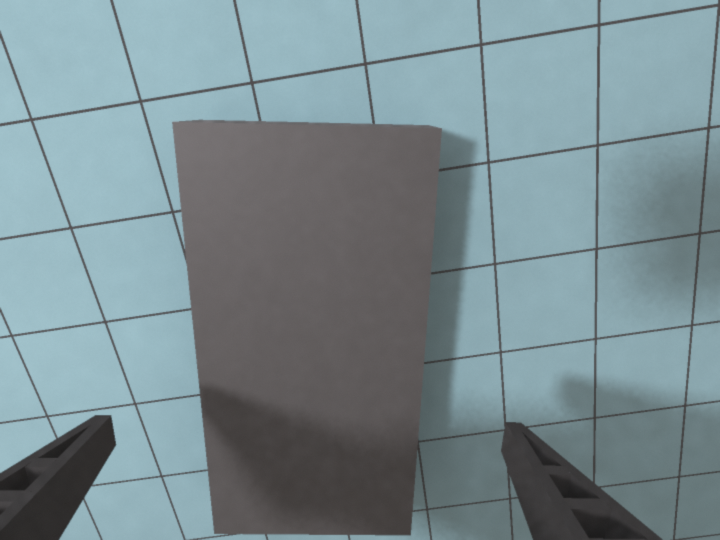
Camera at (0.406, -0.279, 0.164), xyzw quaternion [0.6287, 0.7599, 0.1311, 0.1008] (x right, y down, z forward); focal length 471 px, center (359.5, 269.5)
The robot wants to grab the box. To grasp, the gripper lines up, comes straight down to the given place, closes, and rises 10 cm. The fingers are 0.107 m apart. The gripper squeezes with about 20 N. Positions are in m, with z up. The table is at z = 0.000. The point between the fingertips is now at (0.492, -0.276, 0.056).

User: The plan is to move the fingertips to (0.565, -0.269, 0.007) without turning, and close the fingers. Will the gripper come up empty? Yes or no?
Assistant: No

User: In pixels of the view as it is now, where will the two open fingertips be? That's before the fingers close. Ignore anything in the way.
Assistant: (181, 499) and (434, 502)

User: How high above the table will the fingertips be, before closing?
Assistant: 0.007 m

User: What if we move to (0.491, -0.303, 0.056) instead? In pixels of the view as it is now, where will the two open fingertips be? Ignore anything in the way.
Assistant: (10, 410) and (409, 417)

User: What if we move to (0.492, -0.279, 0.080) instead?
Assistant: (44, 498) and (519, 504)

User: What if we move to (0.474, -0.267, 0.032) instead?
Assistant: (180, 337) and (522, 344)

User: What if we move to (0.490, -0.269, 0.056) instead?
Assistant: (138, 428) and (527, 434)

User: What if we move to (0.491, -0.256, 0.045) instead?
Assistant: (197, 413) and (553, 419)

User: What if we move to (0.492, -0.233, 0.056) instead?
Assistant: (267, 452) and (645, 458)
